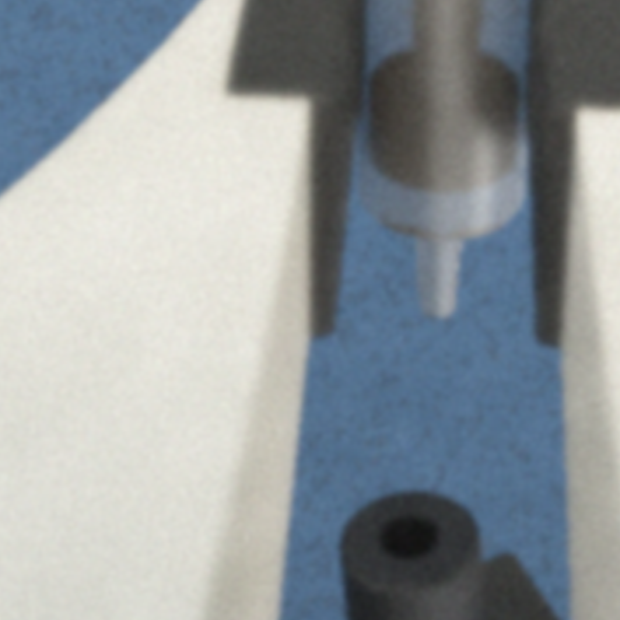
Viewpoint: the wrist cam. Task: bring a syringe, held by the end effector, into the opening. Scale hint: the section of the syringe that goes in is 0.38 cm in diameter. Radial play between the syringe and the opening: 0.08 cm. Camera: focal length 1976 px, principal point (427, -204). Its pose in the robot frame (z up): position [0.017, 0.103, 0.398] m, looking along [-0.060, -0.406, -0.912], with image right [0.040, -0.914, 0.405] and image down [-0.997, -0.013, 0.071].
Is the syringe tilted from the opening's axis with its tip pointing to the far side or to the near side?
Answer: far side

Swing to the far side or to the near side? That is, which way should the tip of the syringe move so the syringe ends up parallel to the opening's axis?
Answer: near side

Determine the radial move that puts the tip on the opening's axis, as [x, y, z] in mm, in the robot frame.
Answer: [-0.1, 3.3, -2.7]

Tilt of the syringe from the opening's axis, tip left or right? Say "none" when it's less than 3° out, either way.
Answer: left

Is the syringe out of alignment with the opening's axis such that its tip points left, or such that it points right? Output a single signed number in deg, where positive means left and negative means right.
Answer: 5

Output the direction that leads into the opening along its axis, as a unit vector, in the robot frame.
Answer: [-0.94, -0.23, -0.25]

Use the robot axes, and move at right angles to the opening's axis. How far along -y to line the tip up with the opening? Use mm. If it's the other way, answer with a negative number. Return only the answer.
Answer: -3.3

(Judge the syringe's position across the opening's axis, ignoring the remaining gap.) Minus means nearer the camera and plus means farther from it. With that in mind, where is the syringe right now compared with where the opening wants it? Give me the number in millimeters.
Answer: -1.3 mm

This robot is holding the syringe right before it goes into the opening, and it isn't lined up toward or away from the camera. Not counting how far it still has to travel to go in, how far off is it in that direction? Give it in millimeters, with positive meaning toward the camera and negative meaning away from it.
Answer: +1.3 mm

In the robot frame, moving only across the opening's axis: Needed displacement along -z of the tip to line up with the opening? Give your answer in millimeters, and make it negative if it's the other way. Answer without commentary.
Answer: 2.7

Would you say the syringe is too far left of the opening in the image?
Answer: No

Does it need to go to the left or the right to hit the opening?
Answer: left

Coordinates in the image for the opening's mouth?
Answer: (409, 537)

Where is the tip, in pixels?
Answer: (436, 305)

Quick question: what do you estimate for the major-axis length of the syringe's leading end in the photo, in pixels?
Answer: 36 px

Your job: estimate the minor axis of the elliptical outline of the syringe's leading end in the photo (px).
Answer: 23 px

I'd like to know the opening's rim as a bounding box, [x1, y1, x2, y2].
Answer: [378, 515, 439, 560]

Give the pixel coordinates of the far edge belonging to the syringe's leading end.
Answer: (435, 294)

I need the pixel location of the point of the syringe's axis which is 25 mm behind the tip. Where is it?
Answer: (445, 46)

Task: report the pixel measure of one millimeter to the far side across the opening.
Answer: 8.2

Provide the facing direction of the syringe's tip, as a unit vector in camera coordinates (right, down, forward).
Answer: [-0.03, 0.91, 0.41]

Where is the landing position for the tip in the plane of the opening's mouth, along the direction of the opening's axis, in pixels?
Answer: (455, 543)

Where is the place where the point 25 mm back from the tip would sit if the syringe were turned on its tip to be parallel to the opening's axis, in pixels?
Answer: (414, 42)
